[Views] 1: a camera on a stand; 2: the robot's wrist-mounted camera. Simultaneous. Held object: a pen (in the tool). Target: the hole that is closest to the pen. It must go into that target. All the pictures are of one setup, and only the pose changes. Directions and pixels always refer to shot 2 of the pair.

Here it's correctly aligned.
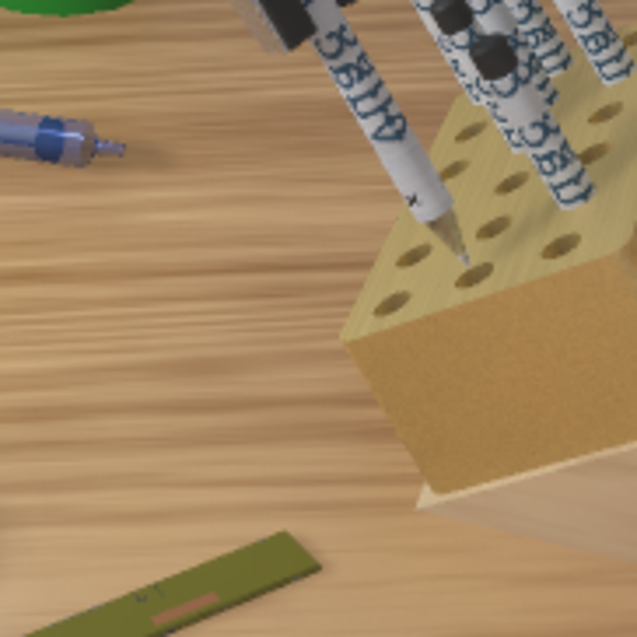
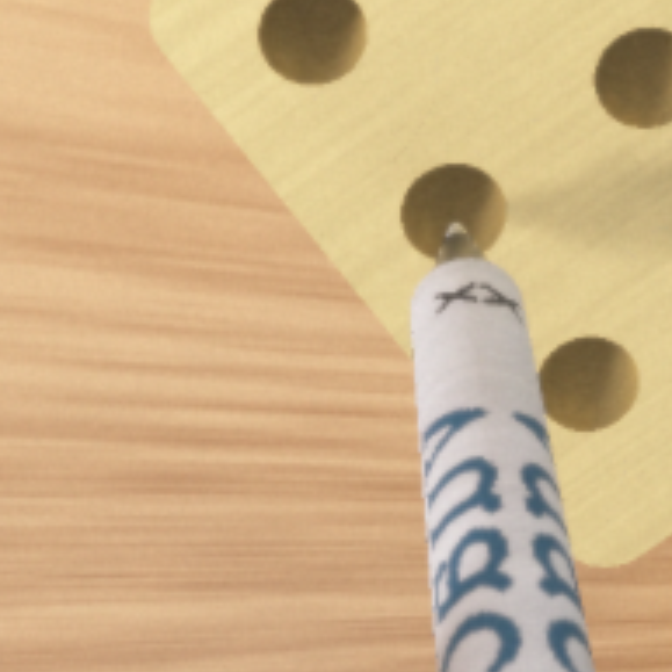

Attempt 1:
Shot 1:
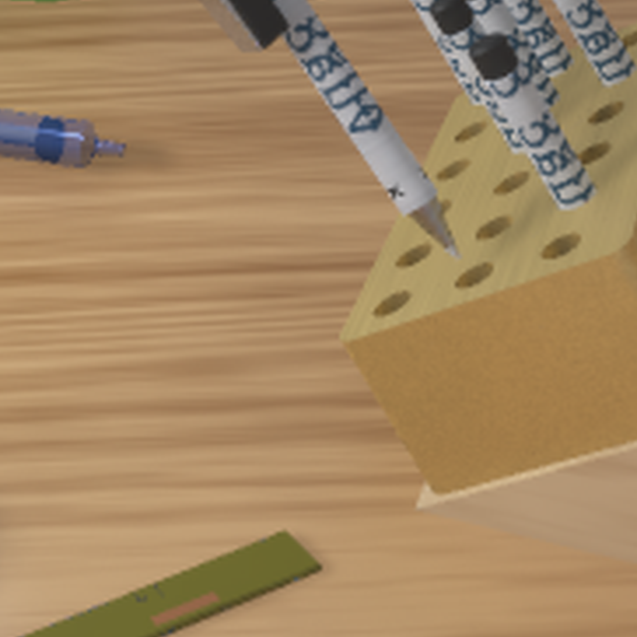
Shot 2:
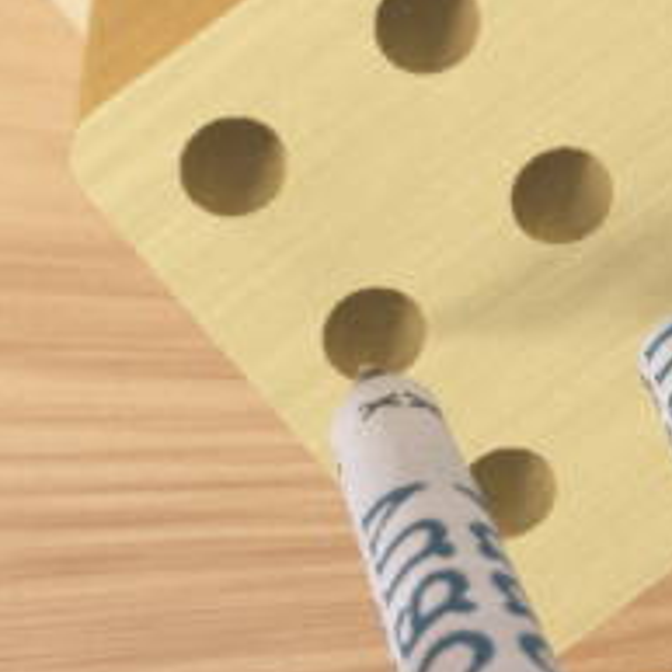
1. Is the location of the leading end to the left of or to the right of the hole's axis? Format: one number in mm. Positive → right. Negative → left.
-1.6
